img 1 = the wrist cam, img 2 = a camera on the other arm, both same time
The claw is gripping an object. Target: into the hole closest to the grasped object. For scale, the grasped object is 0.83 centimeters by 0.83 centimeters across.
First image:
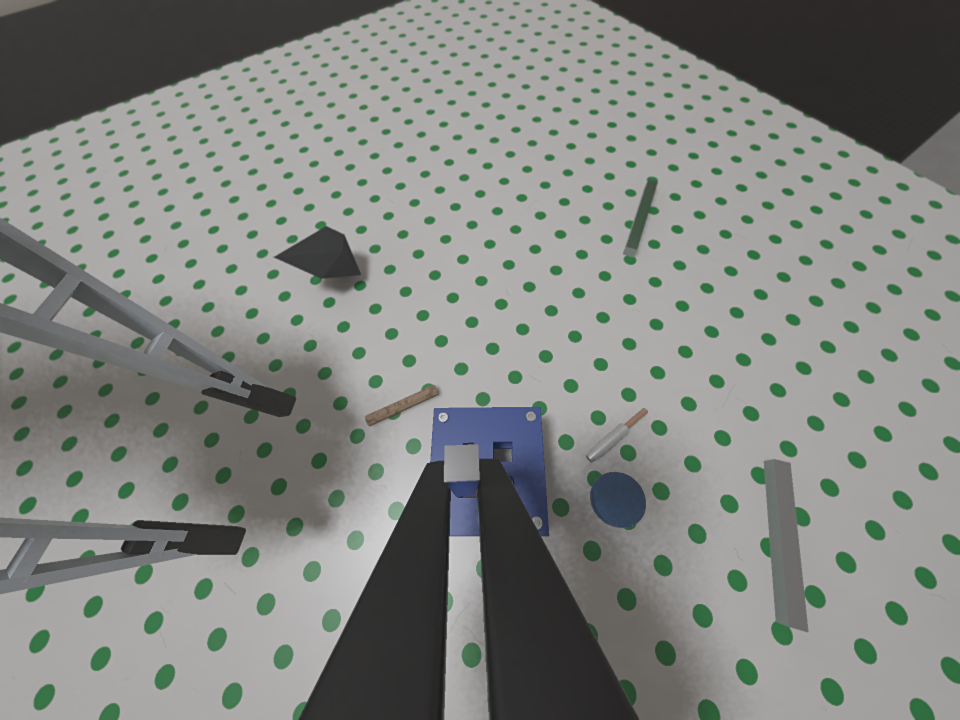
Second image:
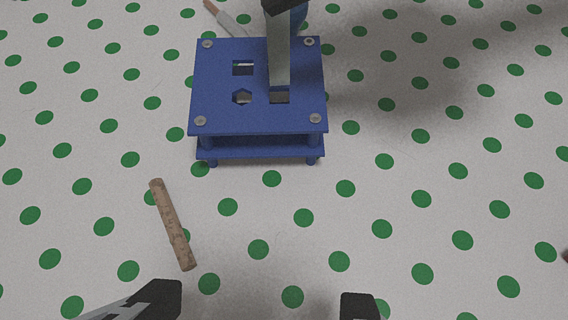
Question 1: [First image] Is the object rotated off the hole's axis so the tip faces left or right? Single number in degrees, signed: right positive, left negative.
-5
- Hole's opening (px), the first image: (467, 487)
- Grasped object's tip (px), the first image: (465, 486)
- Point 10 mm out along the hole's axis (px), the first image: (465, 486)
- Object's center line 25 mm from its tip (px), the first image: (464, 481)
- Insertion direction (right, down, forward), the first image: [0.04, 0.42, 0.91]
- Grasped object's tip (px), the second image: (279, 78)
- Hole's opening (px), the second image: (279, 95)
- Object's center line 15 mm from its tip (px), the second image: (278, 49)
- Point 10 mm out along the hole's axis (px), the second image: (278, 80)
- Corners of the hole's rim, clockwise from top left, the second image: (269, 88), (288, 87), (289, 103), (269, 104)
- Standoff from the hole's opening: 11.3 mm
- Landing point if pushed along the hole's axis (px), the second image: (279, 95)
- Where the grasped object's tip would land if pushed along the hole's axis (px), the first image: (467, 487)
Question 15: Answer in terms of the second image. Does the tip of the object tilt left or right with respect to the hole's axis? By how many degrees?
0°
